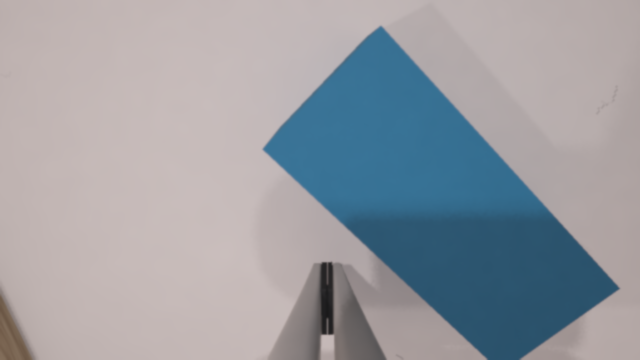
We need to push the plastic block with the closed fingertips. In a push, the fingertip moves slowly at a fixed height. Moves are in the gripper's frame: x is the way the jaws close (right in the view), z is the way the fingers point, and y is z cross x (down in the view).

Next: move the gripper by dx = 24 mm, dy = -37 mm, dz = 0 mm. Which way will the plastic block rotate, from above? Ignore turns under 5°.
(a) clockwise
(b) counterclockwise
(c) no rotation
a

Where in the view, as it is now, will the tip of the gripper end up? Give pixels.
(396, 185)

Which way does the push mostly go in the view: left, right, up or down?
up

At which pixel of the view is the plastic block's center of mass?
(431, 199)
